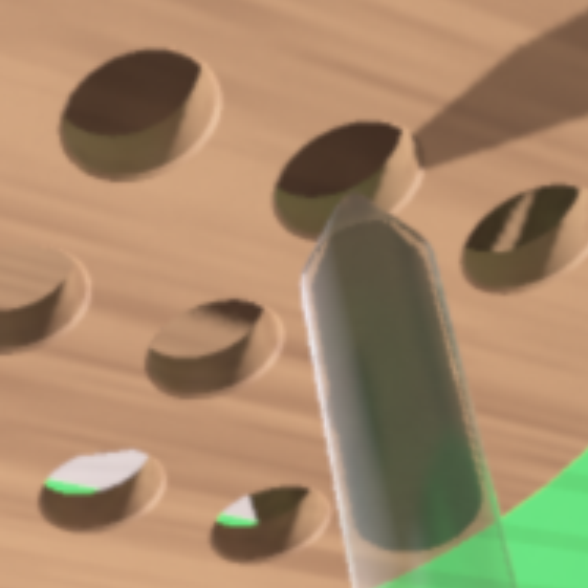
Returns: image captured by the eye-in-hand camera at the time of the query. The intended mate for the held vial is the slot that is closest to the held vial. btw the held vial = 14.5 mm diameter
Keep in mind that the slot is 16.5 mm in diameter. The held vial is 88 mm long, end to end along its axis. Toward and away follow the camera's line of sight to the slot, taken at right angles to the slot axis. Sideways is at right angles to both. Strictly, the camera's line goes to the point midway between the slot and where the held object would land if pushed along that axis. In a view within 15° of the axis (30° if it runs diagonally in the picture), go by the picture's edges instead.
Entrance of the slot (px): (348, 183)
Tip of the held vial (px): (353, 207)
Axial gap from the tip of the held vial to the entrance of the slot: 3 mm
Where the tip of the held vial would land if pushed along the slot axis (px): (346, 189)
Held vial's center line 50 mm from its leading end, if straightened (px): (488, 562)
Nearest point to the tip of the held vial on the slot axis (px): (355, 201)

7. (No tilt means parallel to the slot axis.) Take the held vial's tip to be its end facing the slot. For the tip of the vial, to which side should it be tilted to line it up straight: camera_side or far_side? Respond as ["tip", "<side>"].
["tip", "camera_side"]

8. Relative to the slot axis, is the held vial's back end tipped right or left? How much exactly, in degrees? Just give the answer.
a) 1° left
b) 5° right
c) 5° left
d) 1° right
c
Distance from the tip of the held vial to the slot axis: 1 mm
